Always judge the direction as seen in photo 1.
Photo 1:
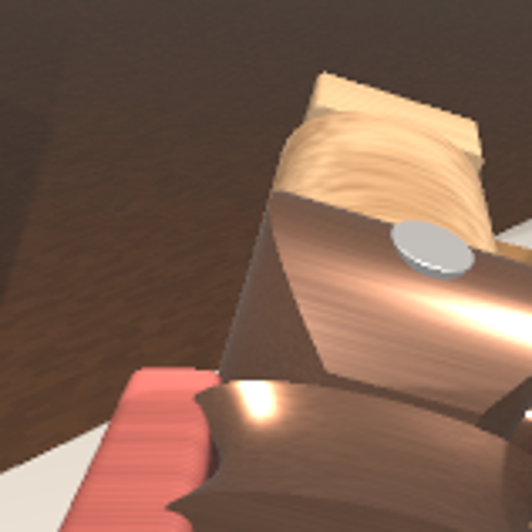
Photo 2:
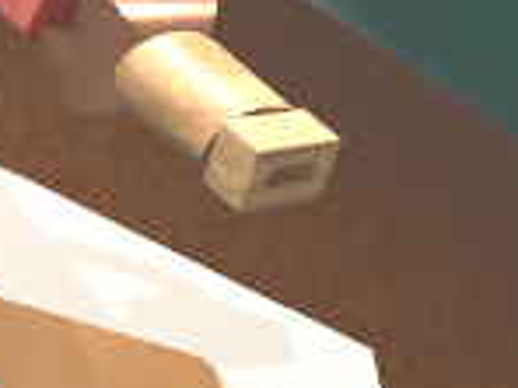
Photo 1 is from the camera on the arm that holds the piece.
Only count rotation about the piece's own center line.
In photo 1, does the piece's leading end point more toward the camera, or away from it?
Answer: Away
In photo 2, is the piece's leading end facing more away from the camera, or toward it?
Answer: Toward
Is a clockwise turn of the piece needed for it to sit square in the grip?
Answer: No
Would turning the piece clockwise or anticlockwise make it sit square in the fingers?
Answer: Anticlockwise
